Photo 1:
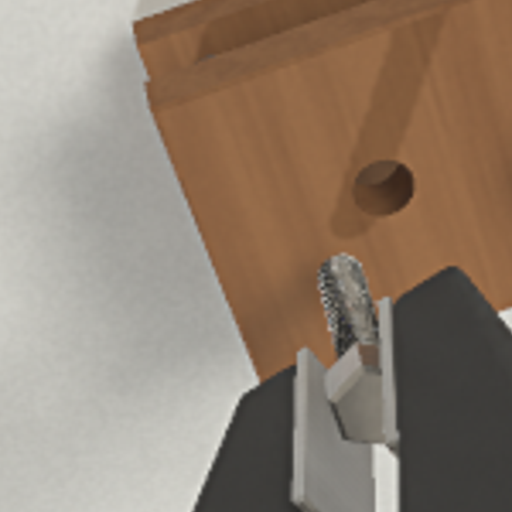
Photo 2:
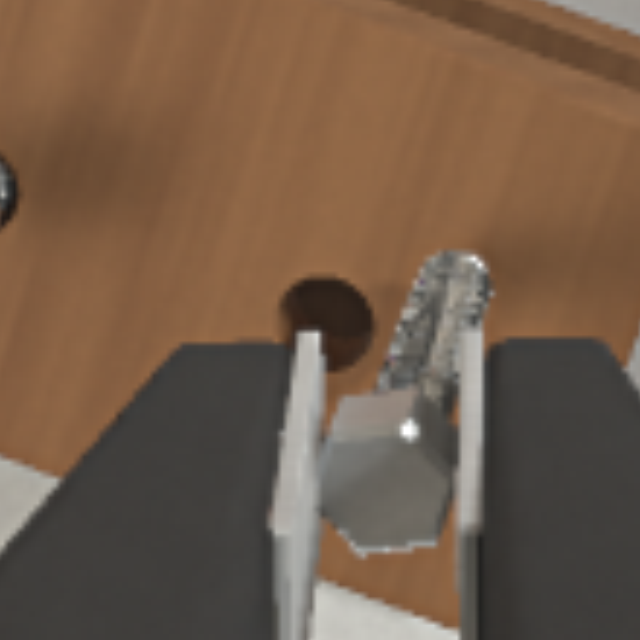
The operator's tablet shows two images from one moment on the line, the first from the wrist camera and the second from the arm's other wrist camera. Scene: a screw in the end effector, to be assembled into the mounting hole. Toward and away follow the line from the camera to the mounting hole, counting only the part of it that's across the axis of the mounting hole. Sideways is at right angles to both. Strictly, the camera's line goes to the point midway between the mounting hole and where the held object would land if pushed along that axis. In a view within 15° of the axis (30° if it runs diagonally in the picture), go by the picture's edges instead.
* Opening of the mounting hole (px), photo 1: [383, 188]
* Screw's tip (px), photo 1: [340, 274]
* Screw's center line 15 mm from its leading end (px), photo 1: [363, 359]
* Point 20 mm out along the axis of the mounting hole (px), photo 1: [442, 314]
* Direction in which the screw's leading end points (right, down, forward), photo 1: [-0.12, -0.37, 0.92]
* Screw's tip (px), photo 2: [455, 283]
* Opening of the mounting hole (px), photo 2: [324, 324]
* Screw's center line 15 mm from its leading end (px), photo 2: [408, 415]
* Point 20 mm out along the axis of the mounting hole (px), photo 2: [241, 458]
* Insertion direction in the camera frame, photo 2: [0.14, -0.19, 0.97]
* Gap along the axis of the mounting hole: 2 mm
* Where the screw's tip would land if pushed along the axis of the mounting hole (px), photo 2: [460, 272]
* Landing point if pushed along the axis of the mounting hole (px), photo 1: [336, 262]

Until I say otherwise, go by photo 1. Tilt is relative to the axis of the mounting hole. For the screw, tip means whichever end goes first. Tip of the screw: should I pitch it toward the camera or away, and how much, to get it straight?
Toward, 7°

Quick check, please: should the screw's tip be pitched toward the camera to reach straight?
Yes

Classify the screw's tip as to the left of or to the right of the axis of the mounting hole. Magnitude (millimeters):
6 mm left

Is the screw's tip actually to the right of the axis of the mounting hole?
No

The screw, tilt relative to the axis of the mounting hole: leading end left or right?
Right

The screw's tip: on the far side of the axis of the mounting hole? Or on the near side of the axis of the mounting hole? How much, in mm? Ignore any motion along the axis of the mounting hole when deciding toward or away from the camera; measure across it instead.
5 mm to the far side

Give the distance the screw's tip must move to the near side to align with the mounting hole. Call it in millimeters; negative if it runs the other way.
5
